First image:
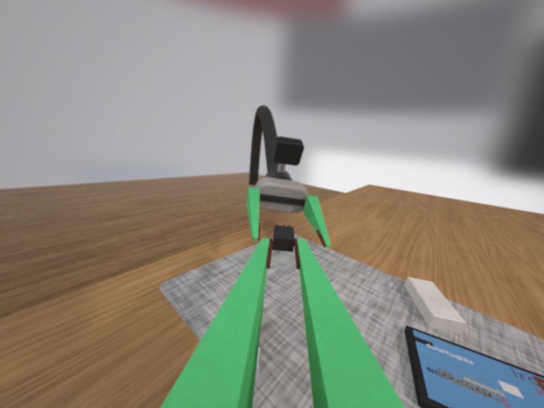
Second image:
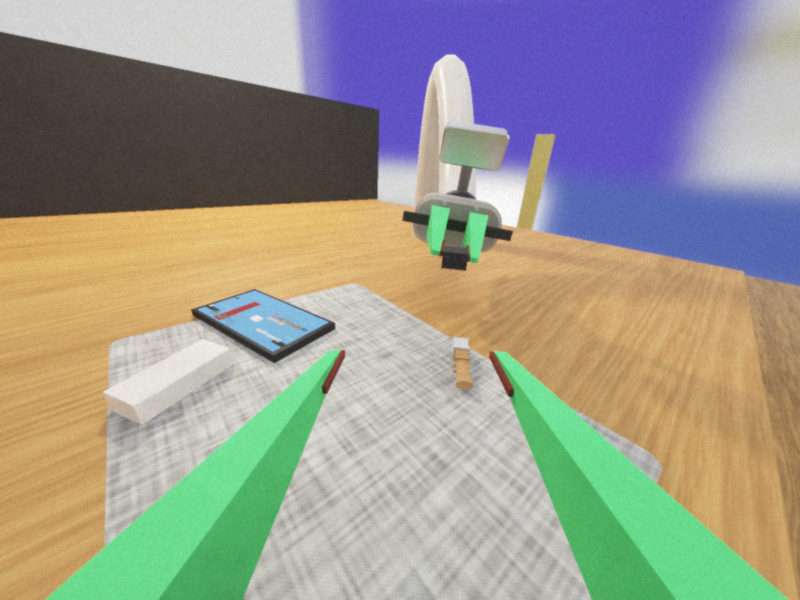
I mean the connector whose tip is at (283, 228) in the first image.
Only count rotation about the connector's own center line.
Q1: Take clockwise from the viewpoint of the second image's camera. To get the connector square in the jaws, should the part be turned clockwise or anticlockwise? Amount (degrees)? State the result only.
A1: 5° clockwise
